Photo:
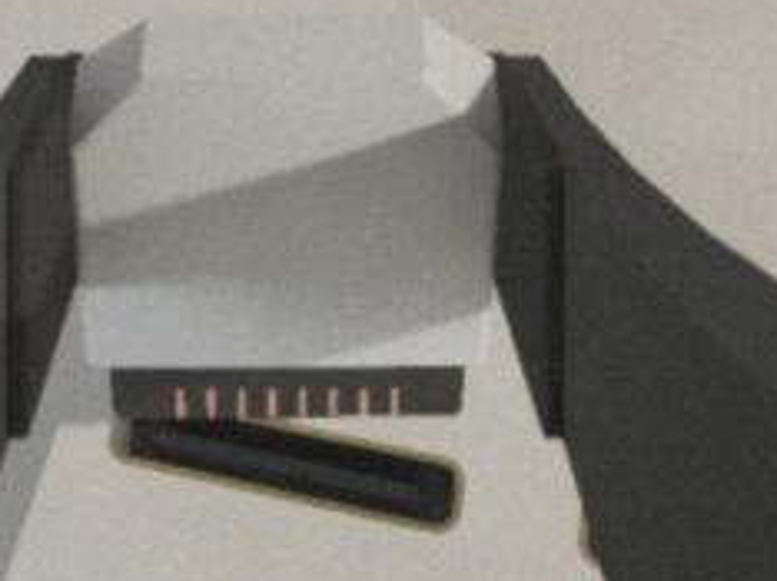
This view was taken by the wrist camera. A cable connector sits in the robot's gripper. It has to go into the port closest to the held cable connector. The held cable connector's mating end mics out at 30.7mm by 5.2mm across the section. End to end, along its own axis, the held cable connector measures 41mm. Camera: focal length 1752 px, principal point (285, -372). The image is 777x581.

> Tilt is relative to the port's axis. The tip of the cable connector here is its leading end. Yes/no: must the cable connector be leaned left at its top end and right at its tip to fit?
no
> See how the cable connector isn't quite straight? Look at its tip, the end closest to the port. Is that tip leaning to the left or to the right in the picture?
Right
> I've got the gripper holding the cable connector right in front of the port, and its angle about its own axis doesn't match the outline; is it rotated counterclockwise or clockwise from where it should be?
It's rotated 12° counterclockwise from where it should be.
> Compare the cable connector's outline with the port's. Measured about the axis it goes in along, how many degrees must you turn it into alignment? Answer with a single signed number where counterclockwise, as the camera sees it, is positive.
-12 degrees
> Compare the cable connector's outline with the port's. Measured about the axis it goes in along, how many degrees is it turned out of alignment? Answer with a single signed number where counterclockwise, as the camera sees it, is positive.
+12 degrees
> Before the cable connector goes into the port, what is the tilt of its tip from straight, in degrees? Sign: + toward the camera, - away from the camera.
+5°
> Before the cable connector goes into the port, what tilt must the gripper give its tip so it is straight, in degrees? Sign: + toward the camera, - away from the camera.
-5°
